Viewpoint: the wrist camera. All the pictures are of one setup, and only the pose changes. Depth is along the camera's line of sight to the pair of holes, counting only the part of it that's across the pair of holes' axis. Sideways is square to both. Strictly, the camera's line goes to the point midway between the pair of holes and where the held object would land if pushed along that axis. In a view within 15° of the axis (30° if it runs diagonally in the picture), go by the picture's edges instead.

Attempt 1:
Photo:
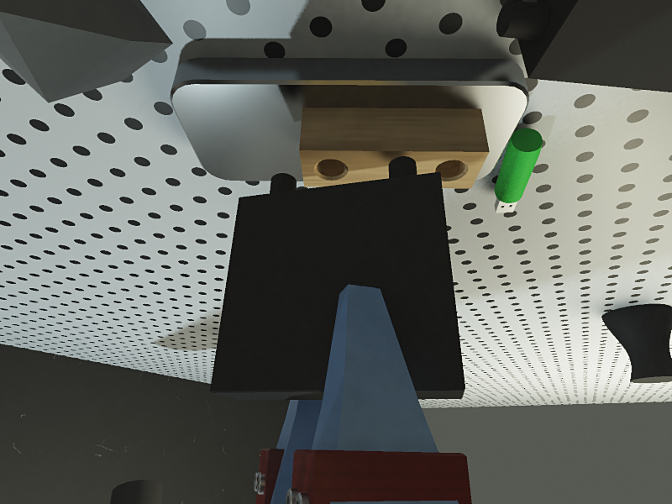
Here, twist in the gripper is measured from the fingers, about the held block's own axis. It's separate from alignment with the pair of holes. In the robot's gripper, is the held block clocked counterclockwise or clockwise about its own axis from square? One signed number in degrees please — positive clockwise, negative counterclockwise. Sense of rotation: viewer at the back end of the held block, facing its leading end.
-30

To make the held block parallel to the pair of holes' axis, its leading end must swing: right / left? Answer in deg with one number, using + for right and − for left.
0

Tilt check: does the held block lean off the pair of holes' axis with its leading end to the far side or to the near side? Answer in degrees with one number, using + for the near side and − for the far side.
0

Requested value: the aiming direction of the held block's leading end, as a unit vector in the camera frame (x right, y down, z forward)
[0.02, -0.90, 0.44]

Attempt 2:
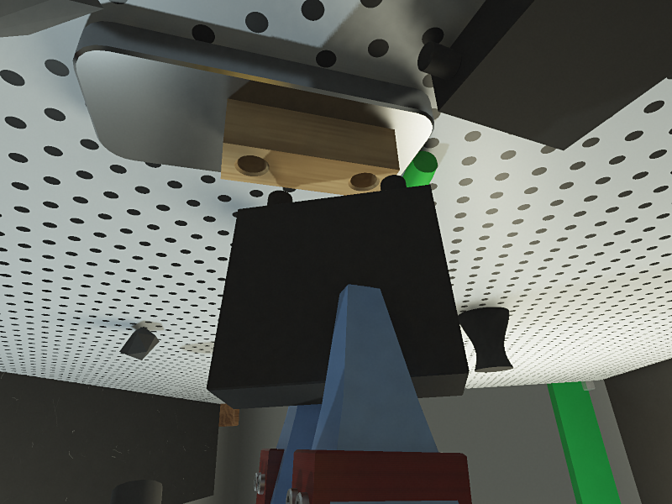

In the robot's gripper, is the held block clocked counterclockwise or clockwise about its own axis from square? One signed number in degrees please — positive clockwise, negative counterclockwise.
-27

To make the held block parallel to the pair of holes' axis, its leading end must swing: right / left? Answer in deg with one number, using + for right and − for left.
-2

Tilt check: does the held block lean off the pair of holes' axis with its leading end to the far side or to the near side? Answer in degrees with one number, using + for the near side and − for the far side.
-11

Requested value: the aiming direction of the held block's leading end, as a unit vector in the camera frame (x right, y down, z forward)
[-0.01, -0.81, 0.59]

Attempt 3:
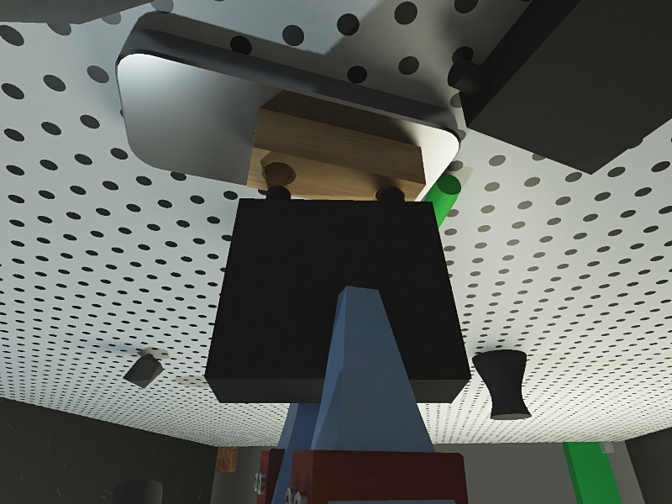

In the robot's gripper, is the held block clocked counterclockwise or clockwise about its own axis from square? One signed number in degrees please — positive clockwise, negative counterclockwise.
-15

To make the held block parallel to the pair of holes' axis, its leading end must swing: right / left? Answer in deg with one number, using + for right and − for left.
1

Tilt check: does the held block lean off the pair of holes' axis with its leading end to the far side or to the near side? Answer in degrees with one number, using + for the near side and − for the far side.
-7

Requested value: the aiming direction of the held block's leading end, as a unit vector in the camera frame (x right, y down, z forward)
[-0.01, -0.78, 0.62]

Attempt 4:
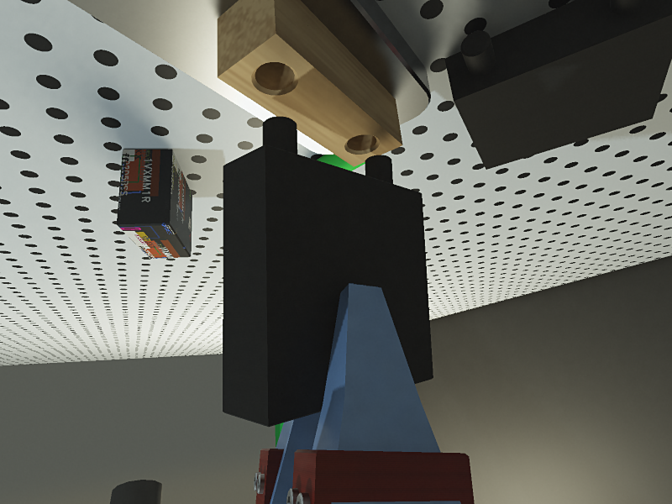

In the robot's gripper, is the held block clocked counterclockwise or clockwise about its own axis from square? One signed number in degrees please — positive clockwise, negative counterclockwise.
27

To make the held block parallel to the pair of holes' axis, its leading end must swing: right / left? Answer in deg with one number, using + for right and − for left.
-4

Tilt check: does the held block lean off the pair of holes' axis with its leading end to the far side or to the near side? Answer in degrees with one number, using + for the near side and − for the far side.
10

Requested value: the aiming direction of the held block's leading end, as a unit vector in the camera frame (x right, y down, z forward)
[-0.03, -0.99, 0.13]

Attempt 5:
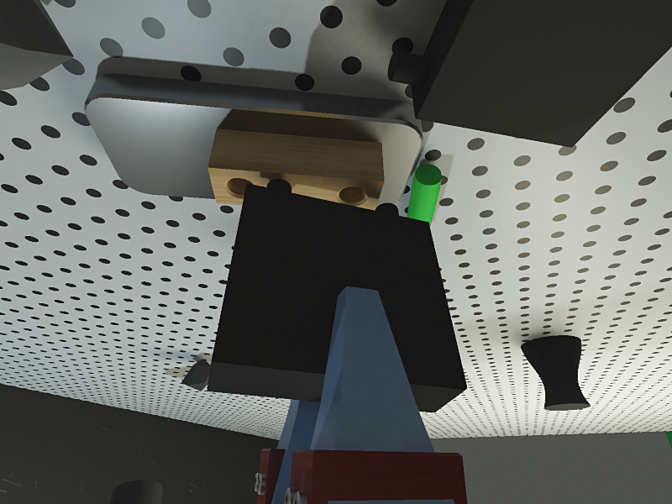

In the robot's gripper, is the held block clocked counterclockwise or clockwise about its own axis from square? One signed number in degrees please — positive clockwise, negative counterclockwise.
0

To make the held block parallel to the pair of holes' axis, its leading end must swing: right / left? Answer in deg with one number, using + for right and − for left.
1

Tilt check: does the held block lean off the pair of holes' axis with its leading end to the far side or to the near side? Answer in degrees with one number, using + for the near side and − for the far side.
-10

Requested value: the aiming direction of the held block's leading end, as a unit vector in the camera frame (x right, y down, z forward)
[-0.02, -0.76, 0.65]

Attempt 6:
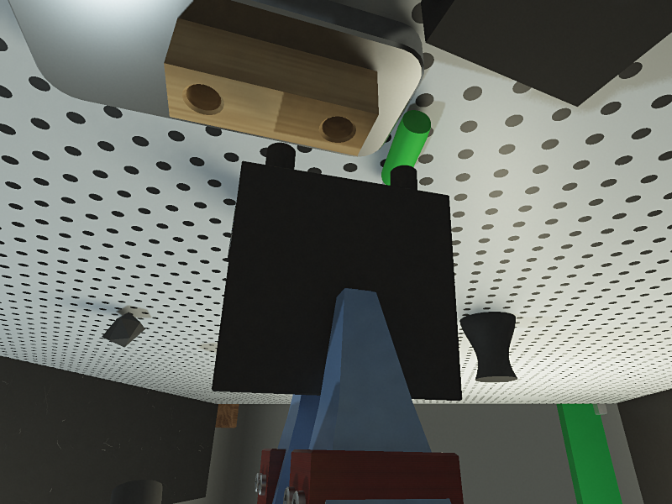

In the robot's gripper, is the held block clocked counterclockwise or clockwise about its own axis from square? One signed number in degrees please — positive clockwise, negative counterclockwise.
-2

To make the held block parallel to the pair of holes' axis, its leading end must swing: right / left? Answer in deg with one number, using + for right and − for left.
0

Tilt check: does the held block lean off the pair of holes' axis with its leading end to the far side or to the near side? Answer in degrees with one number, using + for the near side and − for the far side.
7

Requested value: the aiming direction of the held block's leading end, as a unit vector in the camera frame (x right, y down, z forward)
[0.04, -0.94, 0.34]

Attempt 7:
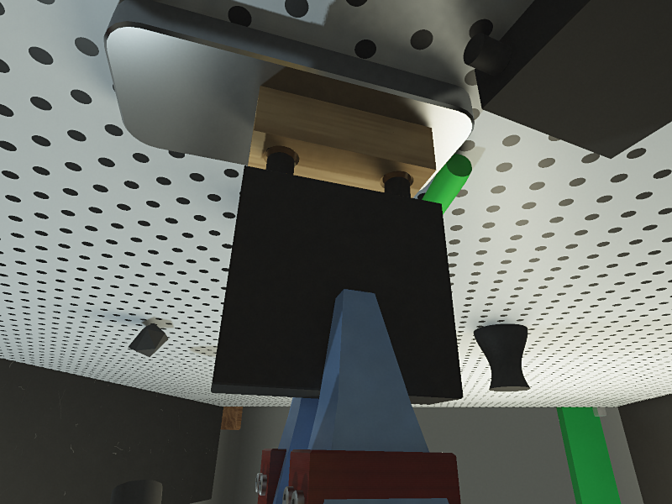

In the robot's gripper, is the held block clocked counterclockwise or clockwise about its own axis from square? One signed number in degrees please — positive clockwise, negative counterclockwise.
0

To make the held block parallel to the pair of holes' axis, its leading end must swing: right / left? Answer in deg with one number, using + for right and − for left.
0

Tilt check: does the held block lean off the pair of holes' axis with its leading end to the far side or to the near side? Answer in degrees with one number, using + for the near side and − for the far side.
0

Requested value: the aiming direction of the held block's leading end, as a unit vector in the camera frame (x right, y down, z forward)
[0.02, -0.90, 0.44]

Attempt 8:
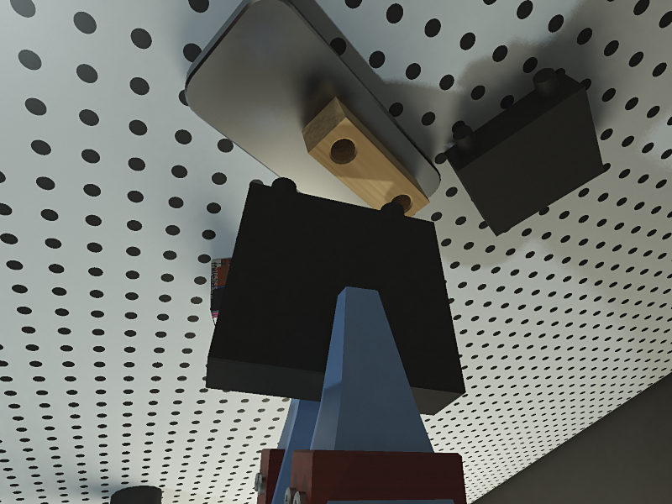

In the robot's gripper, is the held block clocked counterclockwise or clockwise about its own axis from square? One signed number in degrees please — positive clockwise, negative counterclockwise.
-2

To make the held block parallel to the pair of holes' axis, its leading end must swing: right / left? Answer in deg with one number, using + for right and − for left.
-14

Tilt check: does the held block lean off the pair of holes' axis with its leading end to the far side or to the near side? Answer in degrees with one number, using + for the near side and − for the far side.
1

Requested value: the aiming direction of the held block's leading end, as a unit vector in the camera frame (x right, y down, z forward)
[0.02, -0.76, 0.65]
